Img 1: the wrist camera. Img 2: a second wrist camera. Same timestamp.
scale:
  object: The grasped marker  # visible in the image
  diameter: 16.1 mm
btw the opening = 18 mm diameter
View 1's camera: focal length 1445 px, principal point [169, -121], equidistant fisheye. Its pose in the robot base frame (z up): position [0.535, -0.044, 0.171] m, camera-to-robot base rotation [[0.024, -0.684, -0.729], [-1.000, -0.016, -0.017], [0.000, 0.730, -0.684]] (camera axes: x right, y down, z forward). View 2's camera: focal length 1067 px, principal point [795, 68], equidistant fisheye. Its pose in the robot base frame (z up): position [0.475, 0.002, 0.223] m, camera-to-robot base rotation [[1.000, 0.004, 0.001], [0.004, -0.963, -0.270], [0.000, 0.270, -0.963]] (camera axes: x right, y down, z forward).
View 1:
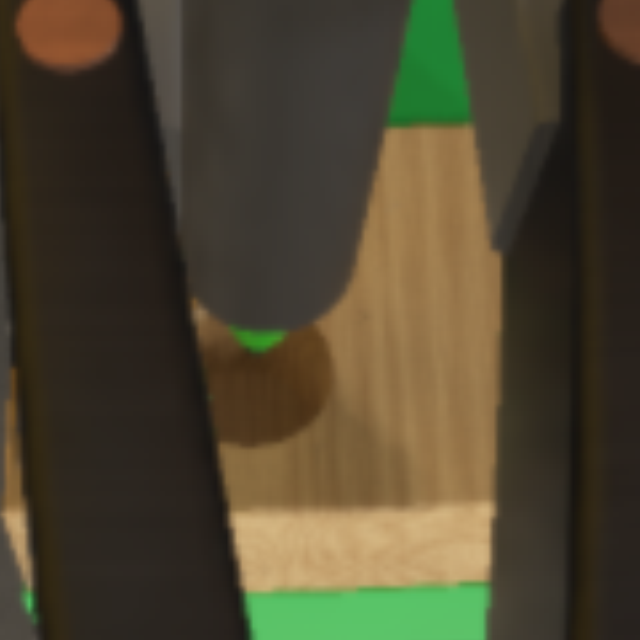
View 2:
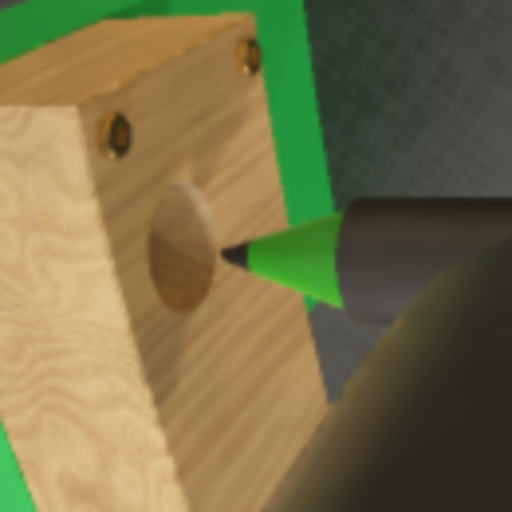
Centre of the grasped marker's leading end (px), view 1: [255, 348]
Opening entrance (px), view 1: [248, 369]
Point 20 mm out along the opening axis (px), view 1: [258, 284]
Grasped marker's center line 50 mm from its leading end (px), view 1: [287, 62]
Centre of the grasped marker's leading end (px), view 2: [223, 254]
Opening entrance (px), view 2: [183, 247]
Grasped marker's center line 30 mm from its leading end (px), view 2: [428, 261]
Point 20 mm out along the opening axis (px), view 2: [309, 253]
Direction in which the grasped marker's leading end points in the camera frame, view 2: [-1.00, 0.02, 0.01]
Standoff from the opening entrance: 7.0 mm
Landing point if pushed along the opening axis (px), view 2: [181, 252]
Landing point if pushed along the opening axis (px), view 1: [252, 375]

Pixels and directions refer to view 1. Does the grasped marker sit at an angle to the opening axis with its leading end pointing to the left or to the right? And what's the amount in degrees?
0°

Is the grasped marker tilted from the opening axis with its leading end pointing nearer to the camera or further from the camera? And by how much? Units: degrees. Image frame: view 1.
0°
